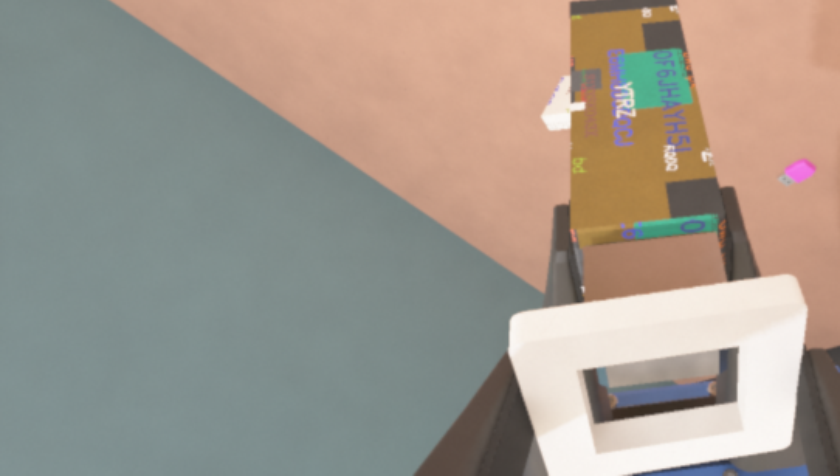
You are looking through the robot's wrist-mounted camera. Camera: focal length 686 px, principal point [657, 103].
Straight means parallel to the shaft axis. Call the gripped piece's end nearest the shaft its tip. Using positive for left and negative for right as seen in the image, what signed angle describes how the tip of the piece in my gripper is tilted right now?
2°
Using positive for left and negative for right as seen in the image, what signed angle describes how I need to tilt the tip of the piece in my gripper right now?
-2°
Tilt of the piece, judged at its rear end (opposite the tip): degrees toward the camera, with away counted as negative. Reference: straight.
2°
